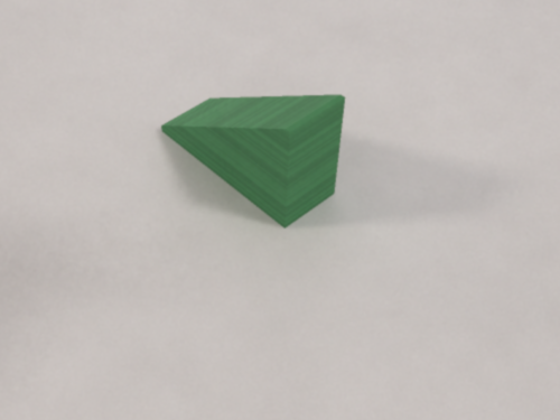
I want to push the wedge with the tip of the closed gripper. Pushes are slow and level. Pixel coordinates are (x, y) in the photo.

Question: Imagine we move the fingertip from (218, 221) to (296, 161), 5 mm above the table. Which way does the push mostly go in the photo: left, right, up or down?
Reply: right

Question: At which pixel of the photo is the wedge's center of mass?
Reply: (263, 144)

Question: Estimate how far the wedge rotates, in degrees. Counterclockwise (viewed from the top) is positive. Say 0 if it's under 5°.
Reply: 38
